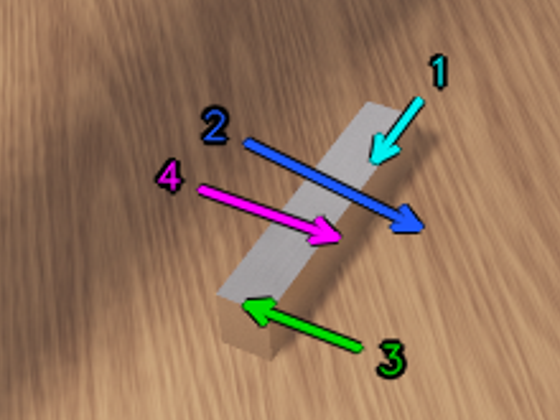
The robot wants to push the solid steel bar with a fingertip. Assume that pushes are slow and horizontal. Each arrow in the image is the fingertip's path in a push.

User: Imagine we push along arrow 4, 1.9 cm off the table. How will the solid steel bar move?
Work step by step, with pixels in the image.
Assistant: The push goes from (201, 189) to (335, 237).
In the image, it goes mostly right.
The center of mass is at (322, 224). Projected to the push's height, it's at (321, 216).
The push's line passes below the center of mass.
Pushing right, below the center of mass, turns it counterclockwise.
Answer: It slides, and turns counterclockwise by about 25° (seen from above).
